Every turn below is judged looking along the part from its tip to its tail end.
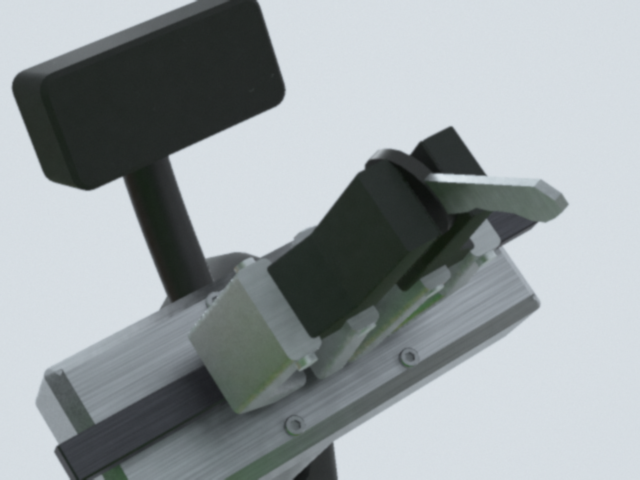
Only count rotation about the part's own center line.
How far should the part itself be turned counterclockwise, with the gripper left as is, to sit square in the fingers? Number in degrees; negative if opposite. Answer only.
-18
